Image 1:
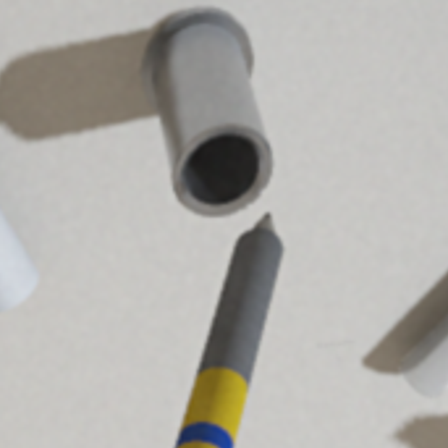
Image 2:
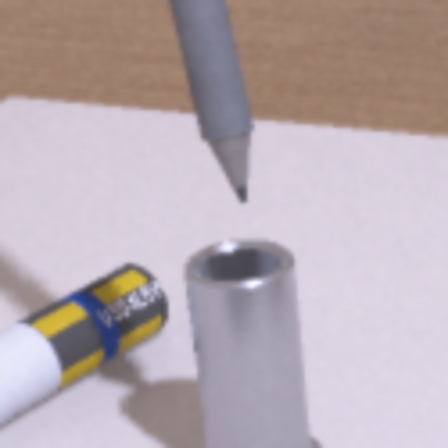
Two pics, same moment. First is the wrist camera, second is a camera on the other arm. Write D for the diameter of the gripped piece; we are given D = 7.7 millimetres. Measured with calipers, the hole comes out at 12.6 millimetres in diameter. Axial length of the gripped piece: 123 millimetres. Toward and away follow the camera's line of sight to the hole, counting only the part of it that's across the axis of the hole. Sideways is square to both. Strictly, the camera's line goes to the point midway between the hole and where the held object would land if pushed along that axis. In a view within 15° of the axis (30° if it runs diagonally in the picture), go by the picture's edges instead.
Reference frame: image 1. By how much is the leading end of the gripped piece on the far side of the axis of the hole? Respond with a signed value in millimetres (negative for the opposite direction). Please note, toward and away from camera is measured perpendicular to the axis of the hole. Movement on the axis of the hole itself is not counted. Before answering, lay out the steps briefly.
Image 1: leading end at (268, 214), hole at (222, 173)
Image 2: leading end at (243, 203), hole at (239, 261)
Let g be the gap along the axis, d the offset away from image 1's camera, and s the offset to the right in image 1
s ≈ 5.3 mm
In image 1 it looks 8.2 mm out along the axis: 0.53 g + 0.85 d - 0.02 s = 8.2
In image 2 it looks 8.2 mm out along the axis: 0.91 g - 0.27 d - 0.31 s = 8.2
Solving: g = 11.6 mm, d = 2.6 mm
Answer: 2.6
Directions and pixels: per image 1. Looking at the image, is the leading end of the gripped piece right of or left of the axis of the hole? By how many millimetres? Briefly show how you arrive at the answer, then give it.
Leading end at (268, 214), hole at (222, 173)
Gap along the axis ≈ 11.6 mm
Pushed straight in, it lands at (257, 175)
Its miss has a component of 33.7 px right
Scale that way ≈ 6.31 px/mm
Offset = 33.7 / 6.31 = 5.3 mm
Answer: Right, 5.3 mm
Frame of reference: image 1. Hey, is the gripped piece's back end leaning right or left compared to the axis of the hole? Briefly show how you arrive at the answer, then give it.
Leading end at (268, 214)
50 mm back along its center line: (211, 421)
If it were straight, that would be at (327, 424)
The difference has a component of 111.1 px left
At about 7.74 px/mm, that's 111.1 / 7.74 = 14.4 mm
Its back end leans asin(14.4 / 50) = 17° that way, so its leading end points right
Answer: Left
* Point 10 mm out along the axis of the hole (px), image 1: (230, 207)
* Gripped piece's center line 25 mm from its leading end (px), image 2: (203, 27)
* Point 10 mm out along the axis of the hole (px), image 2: (232, 199)
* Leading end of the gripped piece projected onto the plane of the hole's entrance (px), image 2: (251, 275)
